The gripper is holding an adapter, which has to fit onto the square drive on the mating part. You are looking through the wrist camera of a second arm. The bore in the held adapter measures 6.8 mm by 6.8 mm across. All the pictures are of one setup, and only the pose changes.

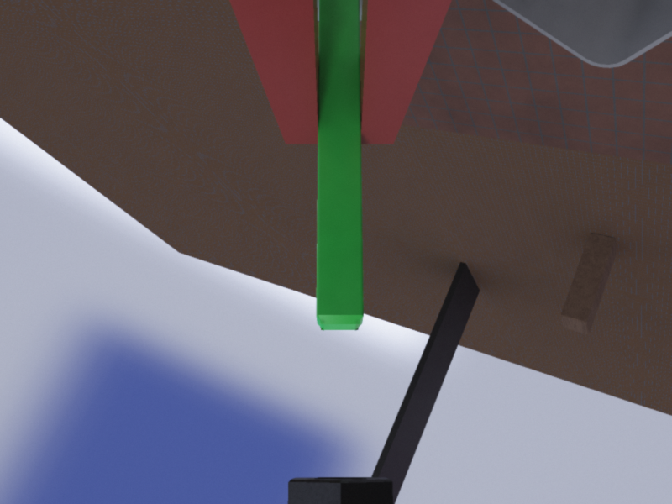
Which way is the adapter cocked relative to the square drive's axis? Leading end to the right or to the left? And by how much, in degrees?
Left, 0.2 degrees
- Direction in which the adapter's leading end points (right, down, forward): [0.00, -0.95, 0.30]
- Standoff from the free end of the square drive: 0.0196 m

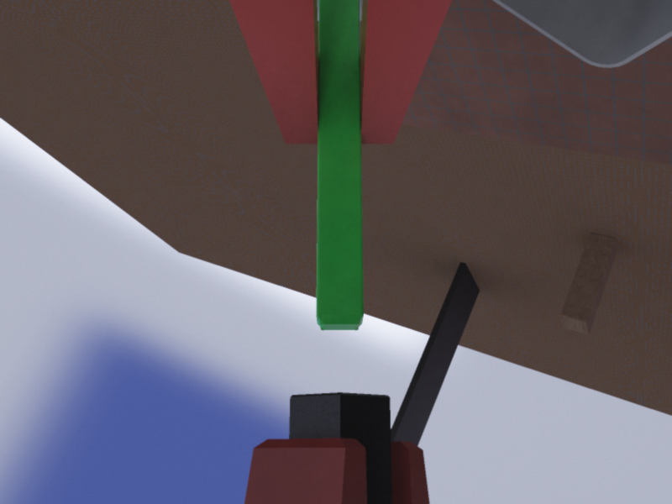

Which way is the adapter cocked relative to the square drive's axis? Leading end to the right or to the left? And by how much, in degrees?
Right, 0.1 degrees
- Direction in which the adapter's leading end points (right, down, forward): [0.00, -0.95, 0.30]
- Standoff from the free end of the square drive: 0.0094 m

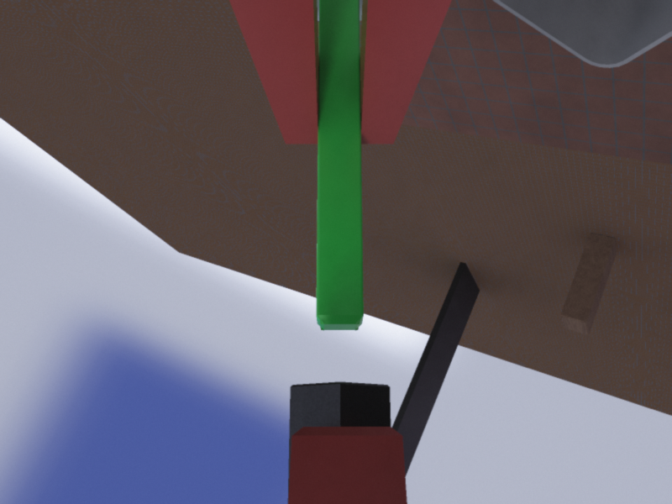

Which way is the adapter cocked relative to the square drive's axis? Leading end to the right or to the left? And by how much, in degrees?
0.0 degrees
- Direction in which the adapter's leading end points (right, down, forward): [0.00, -0.95, 0.30]
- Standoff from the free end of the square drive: 0.0082 m

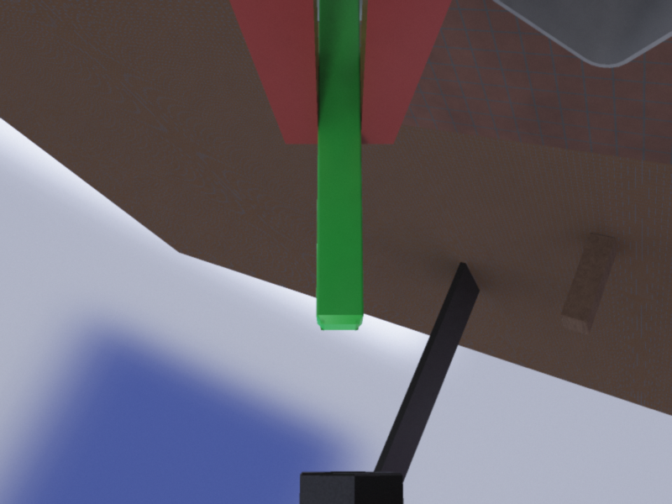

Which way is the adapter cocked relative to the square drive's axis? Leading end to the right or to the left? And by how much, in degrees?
0.0 degrees
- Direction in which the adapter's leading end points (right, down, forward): [0.00, -0.95, 0.30]
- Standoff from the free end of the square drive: 0.0189 m

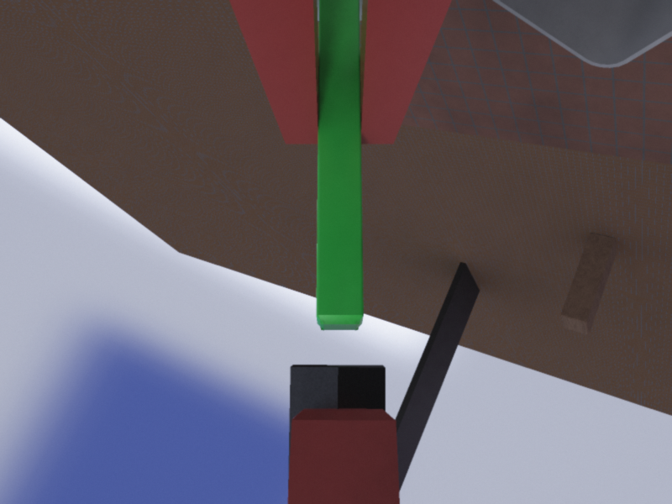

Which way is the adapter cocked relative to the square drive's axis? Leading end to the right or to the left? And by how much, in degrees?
Right, 0.4 degrees
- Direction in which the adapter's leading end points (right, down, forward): [0.01, -0.98, 0.18]
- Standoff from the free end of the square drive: 0.0047 m

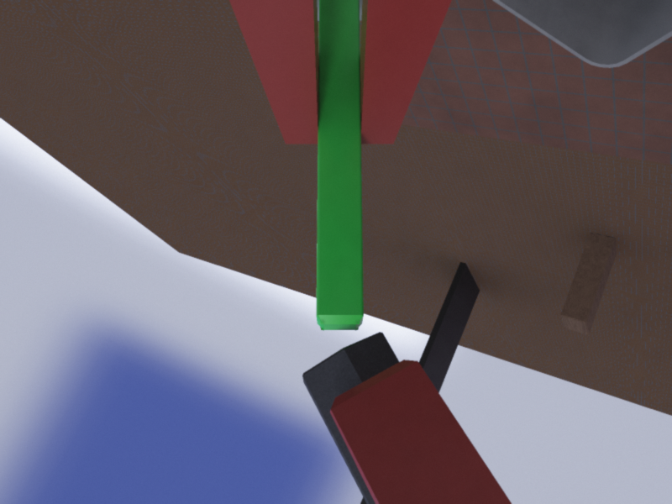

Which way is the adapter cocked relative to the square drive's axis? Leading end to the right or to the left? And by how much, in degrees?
Left, 28.5 degrees
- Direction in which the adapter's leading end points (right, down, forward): [-0.48, -0.84, 0.26]
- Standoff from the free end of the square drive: 0.0031 m

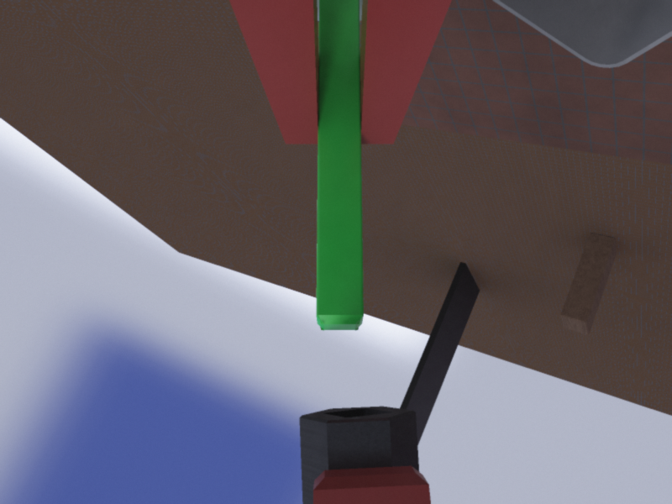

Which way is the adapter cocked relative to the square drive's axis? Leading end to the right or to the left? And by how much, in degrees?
Left, 2.5 degrees
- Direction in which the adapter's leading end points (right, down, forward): [-0.05, -0.99, 0.13]
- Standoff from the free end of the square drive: 0.0117 m

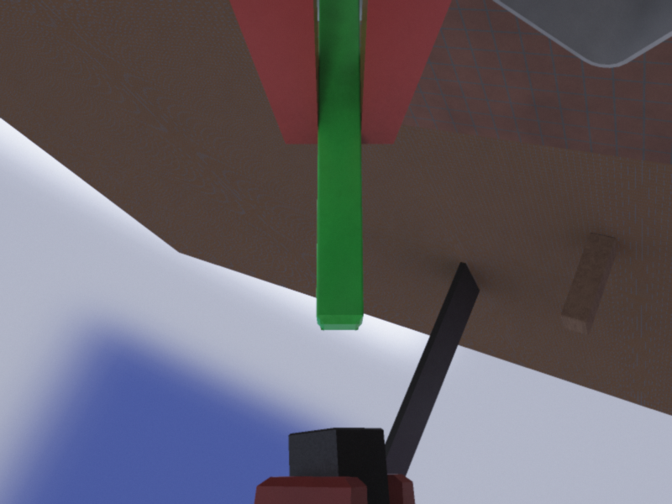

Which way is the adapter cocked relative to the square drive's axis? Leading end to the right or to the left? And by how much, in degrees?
Left, 3.3 degrees
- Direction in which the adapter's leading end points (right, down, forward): [-0.06, -0.92, 0.38]
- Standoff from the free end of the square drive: 0.0139 m
